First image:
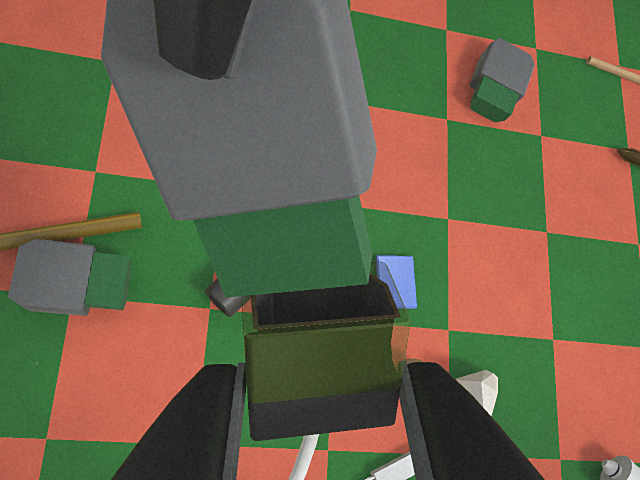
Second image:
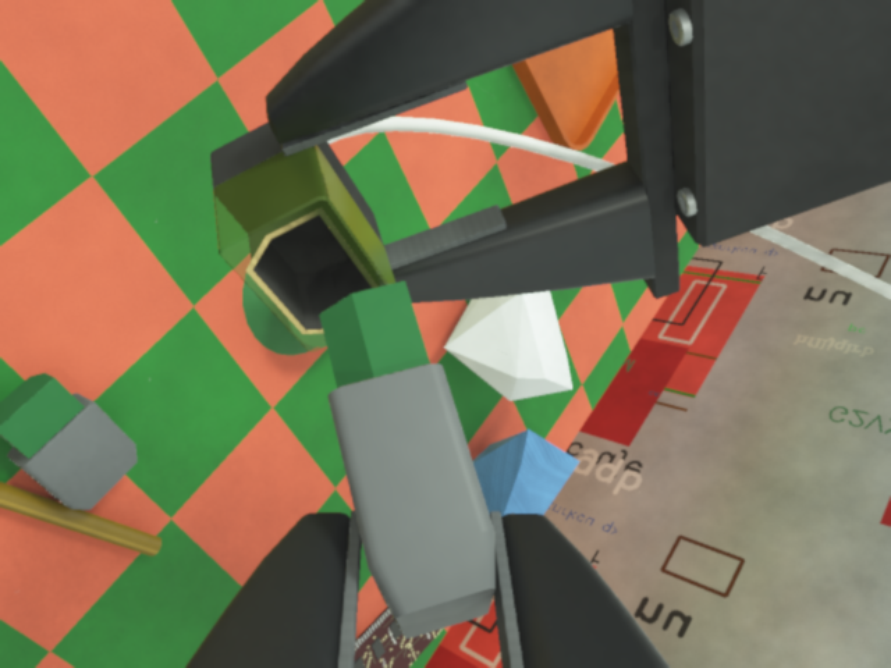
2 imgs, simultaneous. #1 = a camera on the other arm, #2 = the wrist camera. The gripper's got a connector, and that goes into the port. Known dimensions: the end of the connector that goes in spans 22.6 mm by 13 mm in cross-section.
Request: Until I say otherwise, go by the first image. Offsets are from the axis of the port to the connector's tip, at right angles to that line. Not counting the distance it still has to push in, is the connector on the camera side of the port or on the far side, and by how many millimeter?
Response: On the camera side, 6 mm.
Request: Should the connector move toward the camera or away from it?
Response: away
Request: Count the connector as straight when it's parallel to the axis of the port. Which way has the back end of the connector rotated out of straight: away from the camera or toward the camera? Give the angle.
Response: Away from the camera, 1.5°
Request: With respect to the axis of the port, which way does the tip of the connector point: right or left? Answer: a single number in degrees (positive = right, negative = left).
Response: 15.2
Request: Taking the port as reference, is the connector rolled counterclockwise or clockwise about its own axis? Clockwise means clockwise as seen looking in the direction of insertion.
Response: Clockwise
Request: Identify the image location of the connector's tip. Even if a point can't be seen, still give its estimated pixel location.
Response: (302, 266)
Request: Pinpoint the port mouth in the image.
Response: (321, 294)
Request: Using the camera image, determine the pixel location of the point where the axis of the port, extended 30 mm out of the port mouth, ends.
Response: (327, 136)
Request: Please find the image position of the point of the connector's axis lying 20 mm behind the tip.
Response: (267, 152)
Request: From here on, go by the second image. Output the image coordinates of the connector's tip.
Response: (368, 327)
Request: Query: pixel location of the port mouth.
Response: (317, 282)
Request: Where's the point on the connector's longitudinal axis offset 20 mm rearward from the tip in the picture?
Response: (400, 445)
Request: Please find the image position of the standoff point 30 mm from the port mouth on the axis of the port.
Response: (348, 429)
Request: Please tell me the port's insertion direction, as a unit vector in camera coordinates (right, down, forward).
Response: [-0.26, -0.71, 0.66]
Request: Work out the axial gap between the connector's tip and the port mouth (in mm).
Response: 10
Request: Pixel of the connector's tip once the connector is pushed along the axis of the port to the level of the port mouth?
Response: (356, 285)
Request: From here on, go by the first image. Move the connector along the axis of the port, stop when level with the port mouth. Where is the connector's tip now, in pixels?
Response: (302, 314)
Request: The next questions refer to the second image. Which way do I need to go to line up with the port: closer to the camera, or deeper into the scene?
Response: Closer to the camera.
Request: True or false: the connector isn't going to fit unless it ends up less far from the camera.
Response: True
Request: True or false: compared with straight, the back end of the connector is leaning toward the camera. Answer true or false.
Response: false
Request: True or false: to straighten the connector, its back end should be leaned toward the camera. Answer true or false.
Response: true
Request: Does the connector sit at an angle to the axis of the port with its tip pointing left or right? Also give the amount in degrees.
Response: 1.1 degrees left
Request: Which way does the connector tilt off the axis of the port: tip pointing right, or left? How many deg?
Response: 1.1 degrees left
